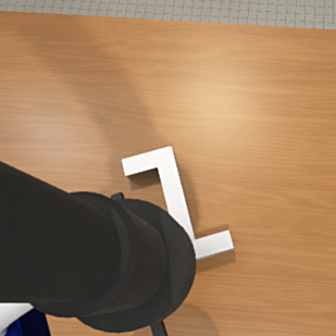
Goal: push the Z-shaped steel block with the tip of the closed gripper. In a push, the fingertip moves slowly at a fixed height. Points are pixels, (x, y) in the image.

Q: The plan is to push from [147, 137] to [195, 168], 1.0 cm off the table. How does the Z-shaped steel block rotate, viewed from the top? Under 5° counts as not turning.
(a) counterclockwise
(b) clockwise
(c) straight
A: b

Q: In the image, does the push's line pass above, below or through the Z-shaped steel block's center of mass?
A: Above it

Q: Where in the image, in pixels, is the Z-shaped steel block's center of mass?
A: [177, 204]

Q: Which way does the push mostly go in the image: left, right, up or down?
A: right
